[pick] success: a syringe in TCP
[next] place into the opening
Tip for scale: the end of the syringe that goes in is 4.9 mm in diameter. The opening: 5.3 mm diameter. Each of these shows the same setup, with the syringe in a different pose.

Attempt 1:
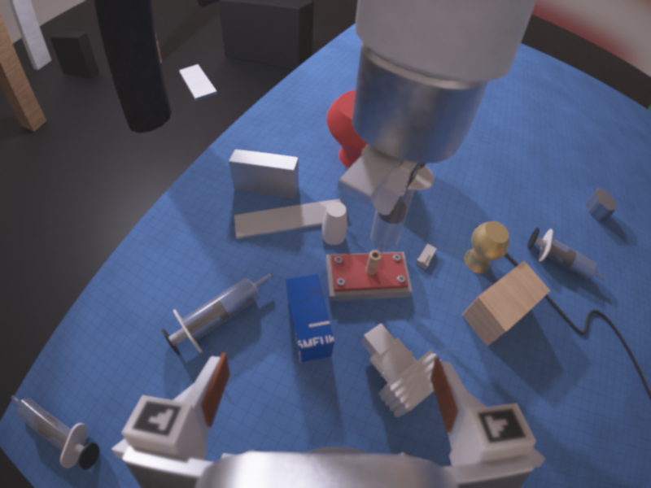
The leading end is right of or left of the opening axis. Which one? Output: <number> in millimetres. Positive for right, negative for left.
+2.9
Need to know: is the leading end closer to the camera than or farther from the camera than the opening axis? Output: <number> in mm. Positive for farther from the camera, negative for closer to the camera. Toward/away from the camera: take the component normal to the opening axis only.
0.0
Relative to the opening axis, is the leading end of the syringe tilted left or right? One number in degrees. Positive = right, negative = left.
+1
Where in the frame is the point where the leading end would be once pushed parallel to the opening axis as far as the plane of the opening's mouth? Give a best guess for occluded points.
[379, 256]

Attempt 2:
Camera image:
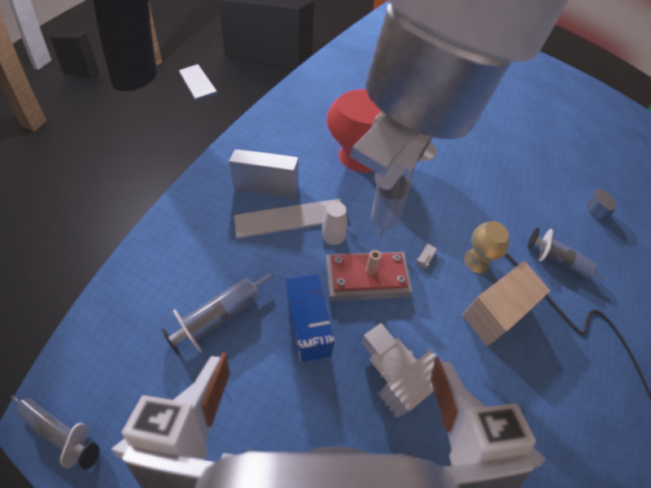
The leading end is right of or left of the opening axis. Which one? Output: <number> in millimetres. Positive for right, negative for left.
+0.1
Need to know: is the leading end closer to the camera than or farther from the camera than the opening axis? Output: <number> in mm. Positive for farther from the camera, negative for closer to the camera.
+4.2
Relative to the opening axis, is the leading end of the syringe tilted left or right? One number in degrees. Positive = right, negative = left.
+1
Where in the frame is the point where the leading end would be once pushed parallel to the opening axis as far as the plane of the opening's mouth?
[376, 250]

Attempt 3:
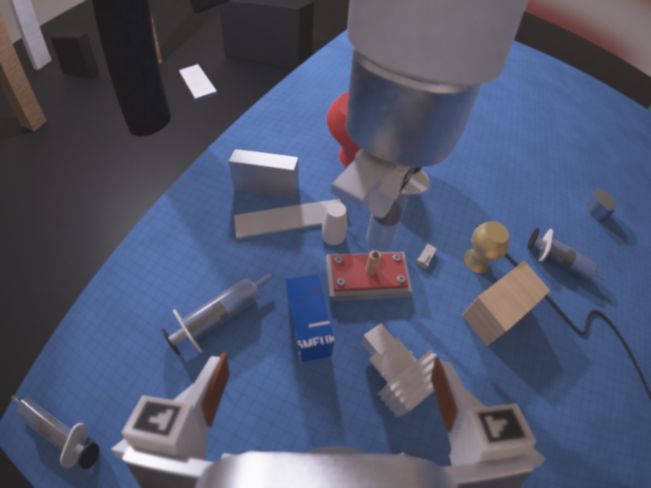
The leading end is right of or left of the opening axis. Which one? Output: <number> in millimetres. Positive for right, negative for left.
0.0
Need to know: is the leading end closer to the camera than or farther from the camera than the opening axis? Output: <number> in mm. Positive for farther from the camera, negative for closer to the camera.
0.0
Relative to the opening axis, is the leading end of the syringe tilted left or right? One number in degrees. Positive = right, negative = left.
0
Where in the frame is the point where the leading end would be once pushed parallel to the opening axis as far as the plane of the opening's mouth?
[375, 254]

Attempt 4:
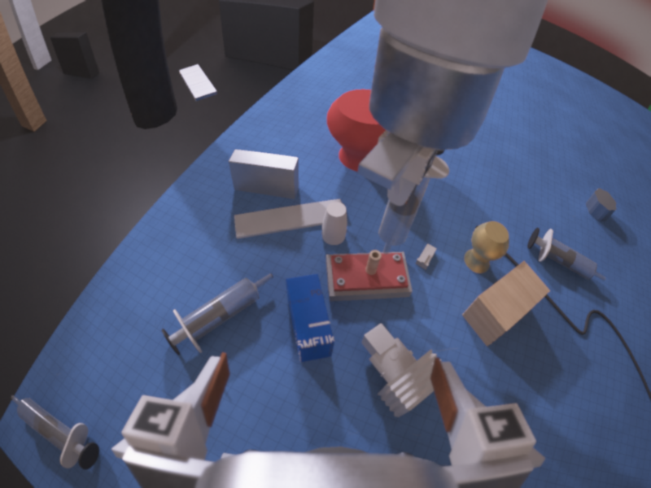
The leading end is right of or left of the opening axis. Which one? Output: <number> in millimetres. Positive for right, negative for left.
+6.5
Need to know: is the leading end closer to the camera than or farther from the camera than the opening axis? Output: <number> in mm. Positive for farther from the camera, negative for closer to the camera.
-1.6
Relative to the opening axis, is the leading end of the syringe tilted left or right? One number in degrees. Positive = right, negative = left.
-2
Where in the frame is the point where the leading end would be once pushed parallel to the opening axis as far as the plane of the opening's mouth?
[383, 259]

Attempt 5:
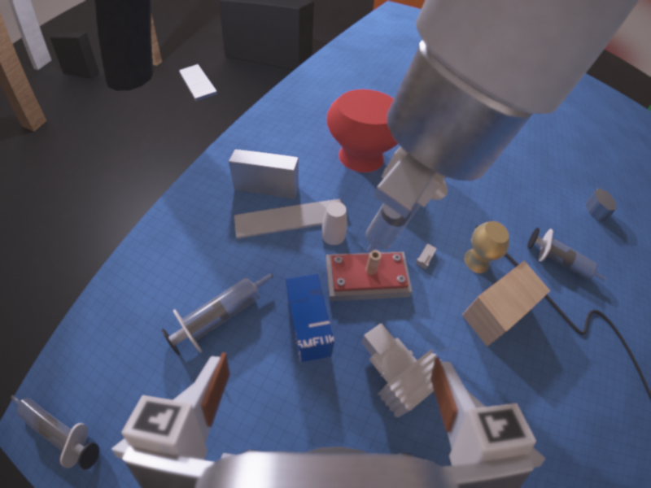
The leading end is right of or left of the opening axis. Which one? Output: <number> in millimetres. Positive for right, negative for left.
-4.5
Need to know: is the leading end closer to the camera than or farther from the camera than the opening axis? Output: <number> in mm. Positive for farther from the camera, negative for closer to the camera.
-2.5
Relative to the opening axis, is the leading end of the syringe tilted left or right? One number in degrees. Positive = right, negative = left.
-11
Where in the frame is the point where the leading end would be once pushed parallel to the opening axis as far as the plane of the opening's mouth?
[368, 256]

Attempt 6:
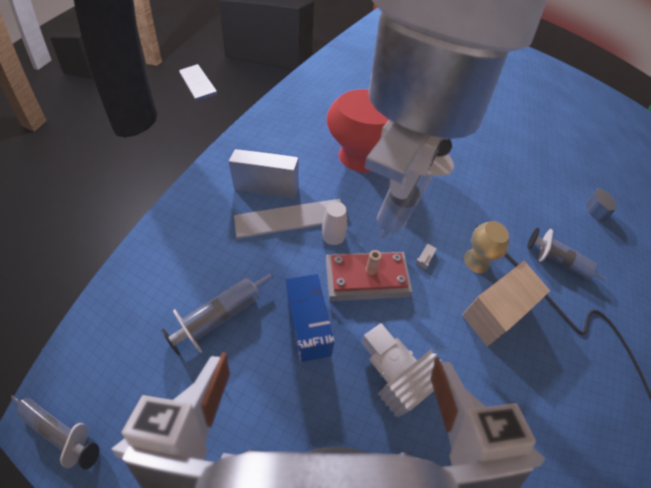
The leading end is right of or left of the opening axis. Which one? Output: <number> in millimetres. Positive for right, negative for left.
+1.5
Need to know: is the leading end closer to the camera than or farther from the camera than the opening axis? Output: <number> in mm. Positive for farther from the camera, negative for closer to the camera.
+5.4
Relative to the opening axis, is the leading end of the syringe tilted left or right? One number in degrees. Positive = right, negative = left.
-6
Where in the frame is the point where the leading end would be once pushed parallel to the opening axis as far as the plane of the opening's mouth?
[379, 249]

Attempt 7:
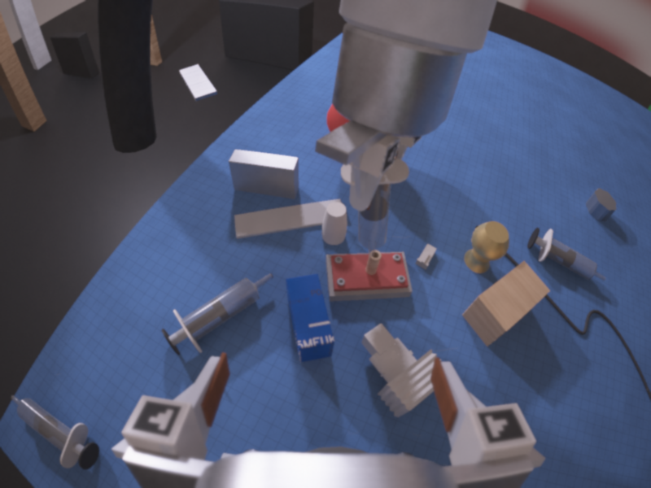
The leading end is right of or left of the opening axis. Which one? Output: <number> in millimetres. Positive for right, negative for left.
-2.8
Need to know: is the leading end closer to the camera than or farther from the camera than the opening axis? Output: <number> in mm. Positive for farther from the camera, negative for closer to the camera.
-3.2
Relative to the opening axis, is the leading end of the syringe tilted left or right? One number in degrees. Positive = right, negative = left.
+7
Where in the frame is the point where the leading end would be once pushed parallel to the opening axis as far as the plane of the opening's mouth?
[370, 257]

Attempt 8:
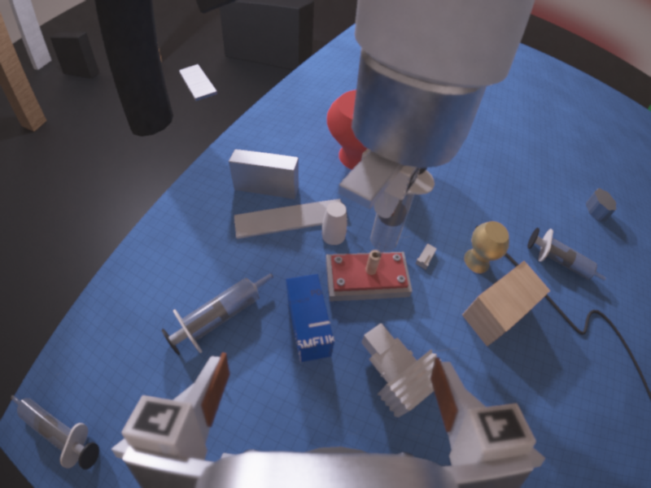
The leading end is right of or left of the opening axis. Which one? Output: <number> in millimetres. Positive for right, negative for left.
+2.8
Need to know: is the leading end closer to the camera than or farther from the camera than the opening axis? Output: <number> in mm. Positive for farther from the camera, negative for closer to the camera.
+1.2
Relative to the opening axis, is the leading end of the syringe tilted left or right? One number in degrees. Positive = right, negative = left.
0
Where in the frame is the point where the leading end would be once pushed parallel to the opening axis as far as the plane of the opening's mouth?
[379, 254]
